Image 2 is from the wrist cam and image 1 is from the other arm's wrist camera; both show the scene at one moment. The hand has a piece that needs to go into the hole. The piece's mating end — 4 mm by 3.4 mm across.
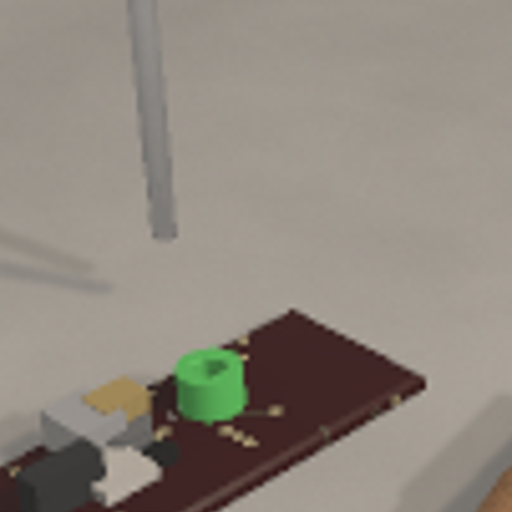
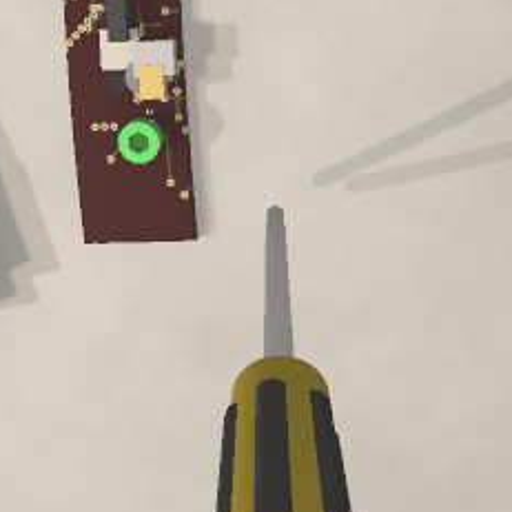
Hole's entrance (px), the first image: (208, 366)
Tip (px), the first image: (164, 236)
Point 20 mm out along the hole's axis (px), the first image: (196, 233)
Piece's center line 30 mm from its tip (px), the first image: (145, 45)
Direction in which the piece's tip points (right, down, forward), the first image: [0.04, 0.78, 0.62]
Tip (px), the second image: (275, 213)
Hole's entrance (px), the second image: (138, 142)
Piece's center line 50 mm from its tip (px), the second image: (277, 299)
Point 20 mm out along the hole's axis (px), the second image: (122, 162)
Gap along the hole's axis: 2.2 mm
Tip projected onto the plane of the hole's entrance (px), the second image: (275, 210)
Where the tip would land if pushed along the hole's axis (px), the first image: (165, 249)

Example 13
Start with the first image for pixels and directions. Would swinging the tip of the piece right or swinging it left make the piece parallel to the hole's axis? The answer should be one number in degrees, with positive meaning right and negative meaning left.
0

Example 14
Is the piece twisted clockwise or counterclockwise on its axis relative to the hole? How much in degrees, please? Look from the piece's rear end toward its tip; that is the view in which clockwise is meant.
Can't tell exactly from this view: probably between 12° clockwise and 17° counterclockwise. I'd look again from closer, or from another side.

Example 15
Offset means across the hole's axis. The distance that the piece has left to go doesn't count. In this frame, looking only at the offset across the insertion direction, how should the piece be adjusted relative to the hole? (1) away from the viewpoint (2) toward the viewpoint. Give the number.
2

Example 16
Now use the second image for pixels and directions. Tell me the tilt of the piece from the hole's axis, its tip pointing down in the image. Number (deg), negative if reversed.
0
